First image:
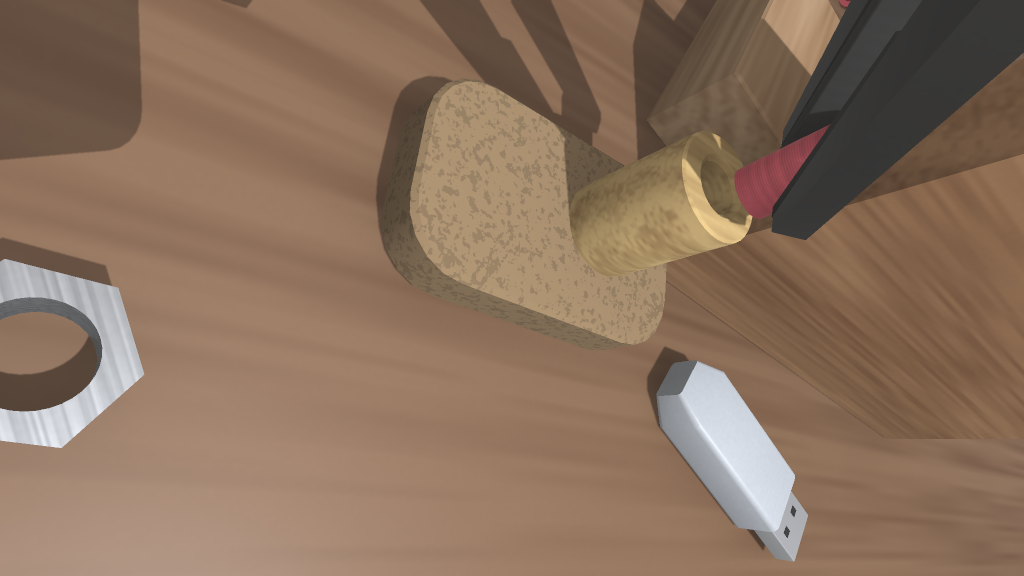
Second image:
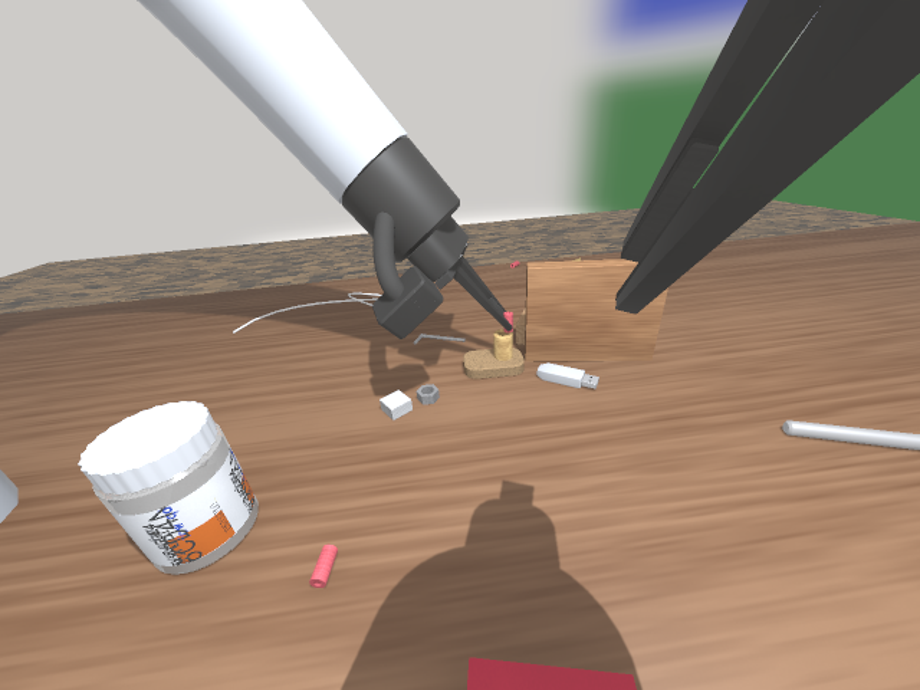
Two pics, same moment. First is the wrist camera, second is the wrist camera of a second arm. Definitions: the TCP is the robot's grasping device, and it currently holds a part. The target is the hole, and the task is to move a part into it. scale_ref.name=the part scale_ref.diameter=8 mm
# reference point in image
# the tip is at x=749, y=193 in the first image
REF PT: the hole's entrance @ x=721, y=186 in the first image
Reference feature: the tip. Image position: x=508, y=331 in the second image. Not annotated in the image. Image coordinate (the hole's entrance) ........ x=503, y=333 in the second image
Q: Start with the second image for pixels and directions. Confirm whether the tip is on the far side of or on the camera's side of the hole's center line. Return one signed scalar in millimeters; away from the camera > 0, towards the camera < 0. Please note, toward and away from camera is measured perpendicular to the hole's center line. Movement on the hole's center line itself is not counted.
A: 0.9
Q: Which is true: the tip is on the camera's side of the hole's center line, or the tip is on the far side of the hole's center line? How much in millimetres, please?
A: 0.9 mm to the far side
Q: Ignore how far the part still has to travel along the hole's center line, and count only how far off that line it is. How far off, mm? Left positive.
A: -4.6 mm
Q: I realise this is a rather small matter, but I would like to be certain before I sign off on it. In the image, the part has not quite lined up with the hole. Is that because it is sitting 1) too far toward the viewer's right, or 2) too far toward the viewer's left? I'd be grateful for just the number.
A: 1
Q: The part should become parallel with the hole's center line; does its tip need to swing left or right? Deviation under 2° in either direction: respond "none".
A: none
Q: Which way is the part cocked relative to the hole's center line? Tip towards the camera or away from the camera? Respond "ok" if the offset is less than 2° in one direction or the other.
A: towards
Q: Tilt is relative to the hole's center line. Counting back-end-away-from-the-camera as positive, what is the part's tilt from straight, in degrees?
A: 7 degrees
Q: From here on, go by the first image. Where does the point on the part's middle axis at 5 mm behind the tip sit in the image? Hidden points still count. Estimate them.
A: x=782, y=179
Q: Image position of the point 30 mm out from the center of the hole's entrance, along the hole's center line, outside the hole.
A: x=967, y=93
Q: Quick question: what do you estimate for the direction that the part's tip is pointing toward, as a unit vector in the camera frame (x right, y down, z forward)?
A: [-0.63, 0.29, 0.72]
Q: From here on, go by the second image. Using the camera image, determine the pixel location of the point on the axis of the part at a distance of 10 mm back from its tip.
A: x=508, y=320
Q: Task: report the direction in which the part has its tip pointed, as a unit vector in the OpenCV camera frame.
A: [0.06, 0.93, 0.38]
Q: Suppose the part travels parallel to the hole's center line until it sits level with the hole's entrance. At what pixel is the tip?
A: x=508, y=332
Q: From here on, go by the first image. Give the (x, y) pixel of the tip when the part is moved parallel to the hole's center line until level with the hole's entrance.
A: x=739, y=197
